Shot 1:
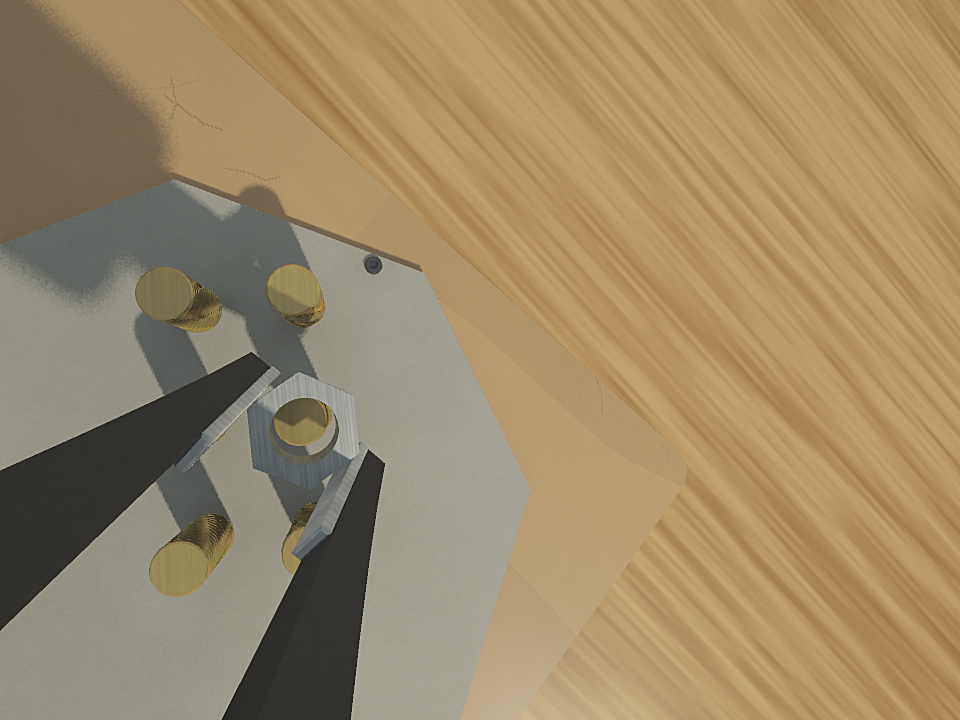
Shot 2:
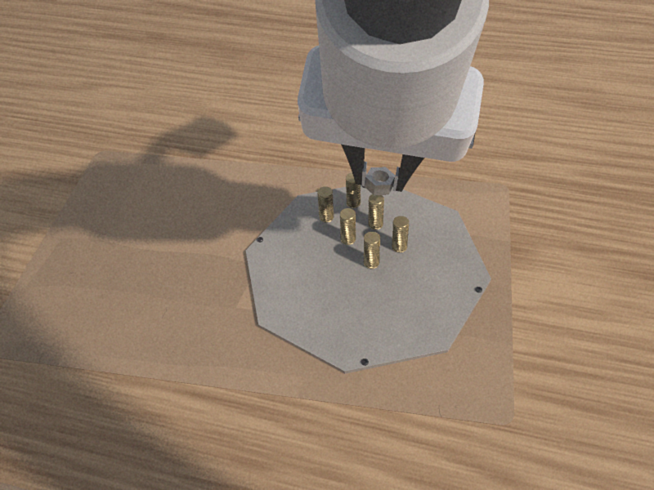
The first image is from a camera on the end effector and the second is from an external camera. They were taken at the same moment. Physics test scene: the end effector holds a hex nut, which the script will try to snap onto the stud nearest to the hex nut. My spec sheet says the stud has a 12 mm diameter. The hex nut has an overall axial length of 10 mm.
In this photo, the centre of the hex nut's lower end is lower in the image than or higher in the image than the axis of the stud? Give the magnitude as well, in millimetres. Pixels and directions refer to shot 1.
0.5 mm lower
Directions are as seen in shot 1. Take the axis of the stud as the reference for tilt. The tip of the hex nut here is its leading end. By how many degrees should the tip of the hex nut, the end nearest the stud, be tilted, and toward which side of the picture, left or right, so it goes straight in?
5° to the right
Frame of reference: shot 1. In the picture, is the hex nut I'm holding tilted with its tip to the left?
Yes
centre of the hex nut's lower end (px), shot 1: (304, 425)
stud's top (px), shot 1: (300, 419)
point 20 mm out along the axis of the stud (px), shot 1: (291, 425)
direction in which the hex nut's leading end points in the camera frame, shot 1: [-0.30, 0.01, 0.95]
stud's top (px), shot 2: (376, 198)
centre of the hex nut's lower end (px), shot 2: (378, 186)
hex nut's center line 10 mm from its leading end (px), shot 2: (380, 176)
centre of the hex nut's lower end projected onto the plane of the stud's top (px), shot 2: (378, 197)
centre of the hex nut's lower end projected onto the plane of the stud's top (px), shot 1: (308, 422)
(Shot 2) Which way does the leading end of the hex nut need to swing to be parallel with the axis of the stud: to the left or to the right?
right
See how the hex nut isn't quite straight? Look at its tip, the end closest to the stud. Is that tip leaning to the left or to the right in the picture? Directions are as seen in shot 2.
Left
